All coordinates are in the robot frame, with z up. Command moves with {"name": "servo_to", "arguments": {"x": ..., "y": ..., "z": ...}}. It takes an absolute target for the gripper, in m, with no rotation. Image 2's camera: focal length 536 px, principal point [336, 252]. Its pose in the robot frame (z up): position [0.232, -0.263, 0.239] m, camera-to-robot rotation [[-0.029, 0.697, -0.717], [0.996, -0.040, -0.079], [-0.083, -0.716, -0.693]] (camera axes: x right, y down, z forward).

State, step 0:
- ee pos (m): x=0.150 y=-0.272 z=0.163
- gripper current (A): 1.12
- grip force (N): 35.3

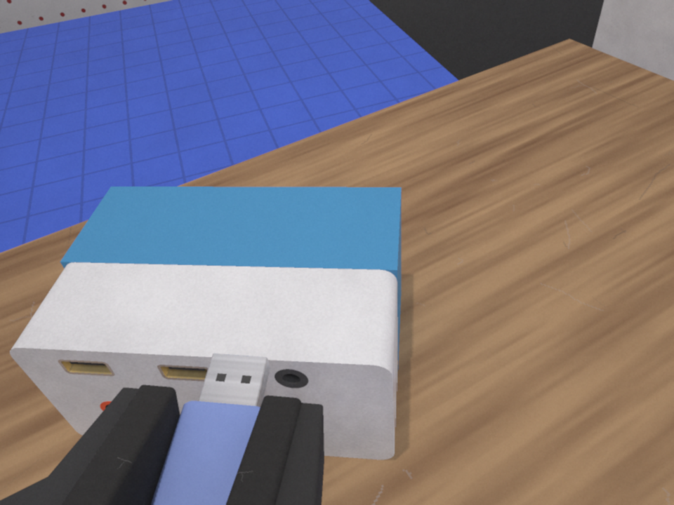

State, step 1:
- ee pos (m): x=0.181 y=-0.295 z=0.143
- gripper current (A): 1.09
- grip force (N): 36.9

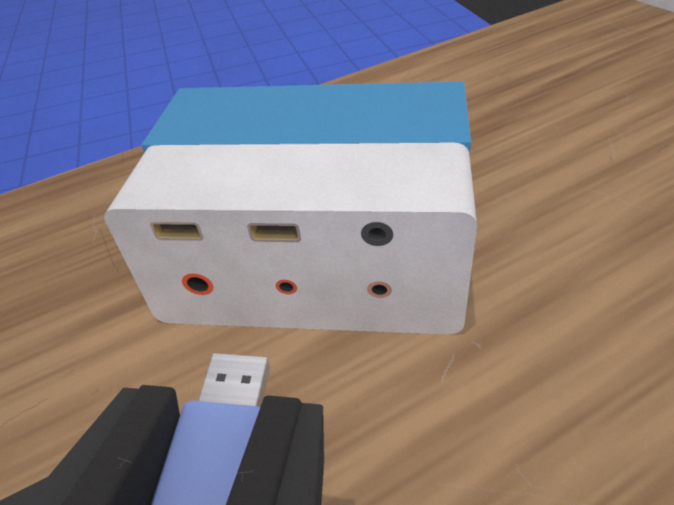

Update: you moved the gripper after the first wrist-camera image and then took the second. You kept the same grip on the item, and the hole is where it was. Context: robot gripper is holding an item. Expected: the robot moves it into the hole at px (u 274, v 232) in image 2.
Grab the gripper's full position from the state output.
x=0.181 y=-0.295 z=0.143
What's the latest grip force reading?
36.9 N
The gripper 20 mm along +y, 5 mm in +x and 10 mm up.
{"name": "servo_to", "arguments": {"x": 0.186, "y": -0.275, "z": 0.153}}
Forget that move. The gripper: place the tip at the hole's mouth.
{"name": "servo_to", "arguments": {"x": 0.139, "y": -0.293, "z": 0.142}}
